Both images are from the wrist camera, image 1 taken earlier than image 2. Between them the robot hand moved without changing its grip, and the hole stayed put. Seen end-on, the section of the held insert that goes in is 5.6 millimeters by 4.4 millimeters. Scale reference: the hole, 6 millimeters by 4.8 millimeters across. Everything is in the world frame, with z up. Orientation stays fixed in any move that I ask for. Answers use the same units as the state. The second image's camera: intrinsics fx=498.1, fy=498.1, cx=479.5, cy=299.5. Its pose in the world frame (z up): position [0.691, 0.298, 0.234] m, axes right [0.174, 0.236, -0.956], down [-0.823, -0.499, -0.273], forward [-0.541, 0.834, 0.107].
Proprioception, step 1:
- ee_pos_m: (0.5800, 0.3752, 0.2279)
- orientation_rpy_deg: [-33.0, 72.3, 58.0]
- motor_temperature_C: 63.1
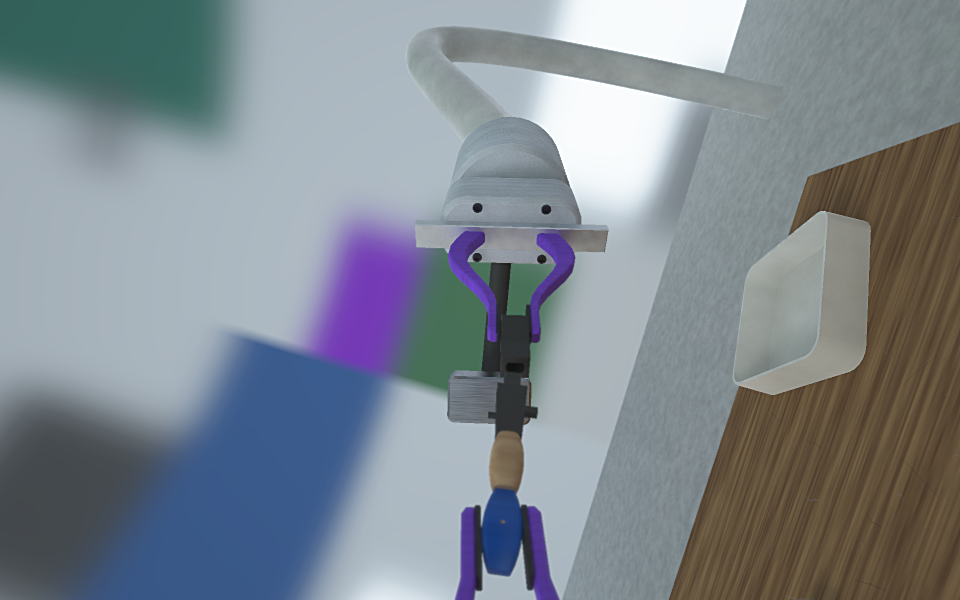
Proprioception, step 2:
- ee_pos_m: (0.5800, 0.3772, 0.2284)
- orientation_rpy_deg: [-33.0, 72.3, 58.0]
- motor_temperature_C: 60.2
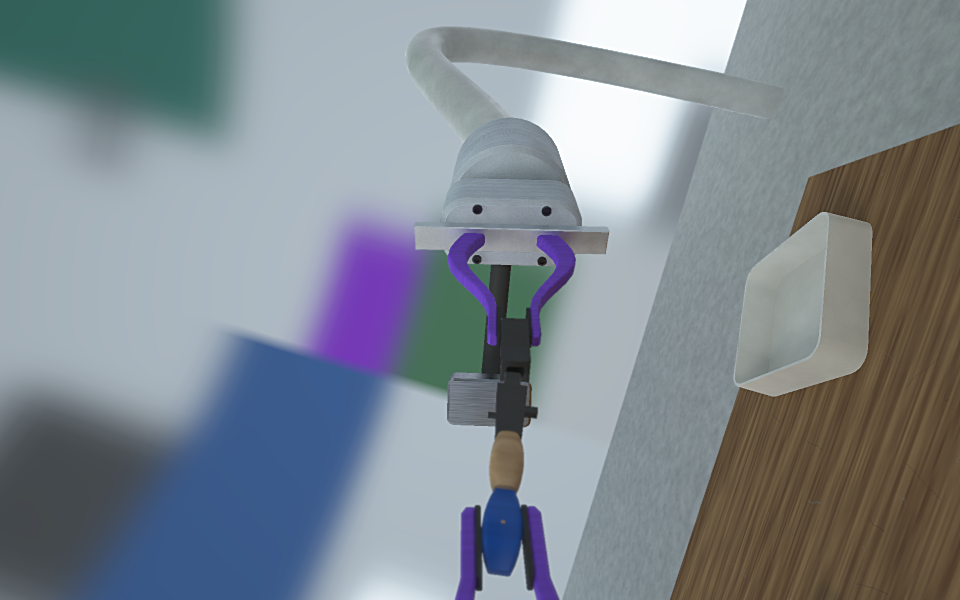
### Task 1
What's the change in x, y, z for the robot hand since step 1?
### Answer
(0.0000, 0.0020, 0.0005)
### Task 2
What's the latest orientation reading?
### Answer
[-33.0, 72.3, 58.0]
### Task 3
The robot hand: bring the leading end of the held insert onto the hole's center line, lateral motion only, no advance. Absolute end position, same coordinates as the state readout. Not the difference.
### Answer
(0.5793, 0.3774, 0.2273)
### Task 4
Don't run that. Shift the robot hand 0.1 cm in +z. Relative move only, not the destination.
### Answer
(0.0000, 0.0000, 0.0010)
